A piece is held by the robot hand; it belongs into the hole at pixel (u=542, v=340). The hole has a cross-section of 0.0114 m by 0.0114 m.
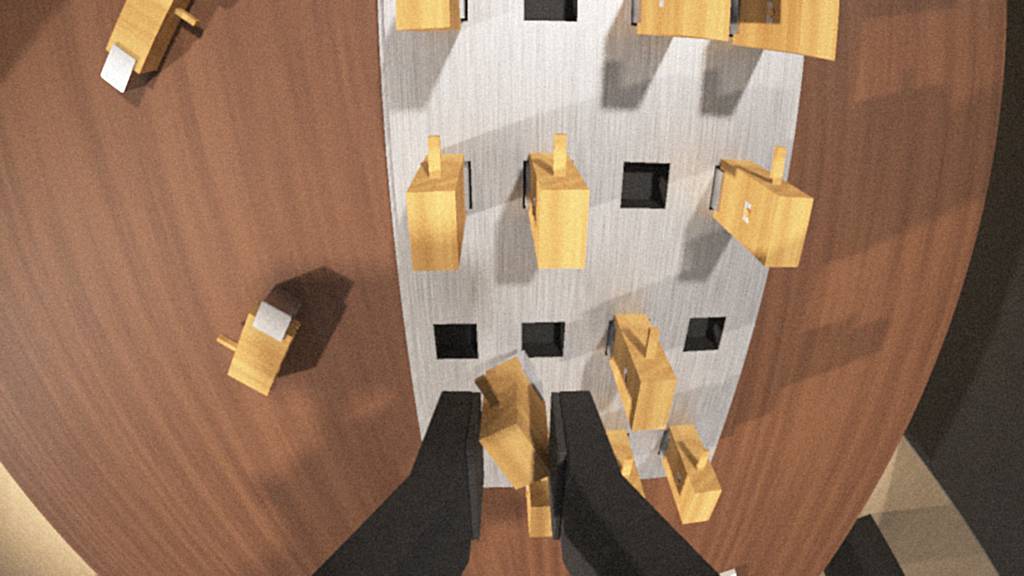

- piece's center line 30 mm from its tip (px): (516, 442)
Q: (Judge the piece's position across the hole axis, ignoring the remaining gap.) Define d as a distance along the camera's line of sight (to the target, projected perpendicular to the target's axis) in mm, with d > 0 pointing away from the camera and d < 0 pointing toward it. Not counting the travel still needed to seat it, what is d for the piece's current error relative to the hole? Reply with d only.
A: 4.6
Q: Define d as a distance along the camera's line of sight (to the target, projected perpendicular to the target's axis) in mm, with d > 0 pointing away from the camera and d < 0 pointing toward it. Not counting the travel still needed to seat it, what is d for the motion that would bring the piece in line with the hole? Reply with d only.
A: -4.6
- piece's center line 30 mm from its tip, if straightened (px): (521, 457)
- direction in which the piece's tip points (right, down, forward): [0.01, -0.34, 0.94]
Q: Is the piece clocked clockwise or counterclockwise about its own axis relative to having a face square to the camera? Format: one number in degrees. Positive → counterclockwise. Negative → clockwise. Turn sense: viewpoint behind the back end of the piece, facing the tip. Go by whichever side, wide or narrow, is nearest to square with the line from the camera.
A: 29
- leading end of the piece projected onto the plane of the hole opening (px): (515, 357)
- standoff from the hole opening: 6.7 mm
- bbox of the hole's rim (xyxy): [521, 321, 565, 358]
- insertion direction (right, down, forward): [-0.03, -0.48, 0.88]
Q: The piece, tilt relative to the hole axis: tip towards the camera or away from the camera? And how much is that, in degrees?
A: away, 9 degrees
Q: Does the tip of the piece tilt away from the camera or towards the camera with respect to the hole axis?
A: away
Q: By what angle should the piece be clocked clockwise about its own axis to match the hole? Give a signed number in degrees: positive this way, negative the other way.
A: 29
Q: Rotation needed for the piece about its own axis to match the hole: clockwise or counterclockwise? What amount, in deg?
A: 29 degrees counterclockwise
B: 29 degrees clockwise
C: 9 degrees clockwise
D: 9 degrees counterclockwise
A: B
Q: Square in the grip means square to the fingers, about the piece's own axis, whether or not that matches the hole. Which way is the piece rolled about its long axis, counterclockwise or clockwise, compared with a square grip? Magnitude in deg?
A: counterclockwise, 29 degrees
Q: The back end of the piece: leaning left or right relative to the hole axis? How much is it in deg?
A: left, 1 degree
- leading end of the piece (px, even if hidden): (516, 372)
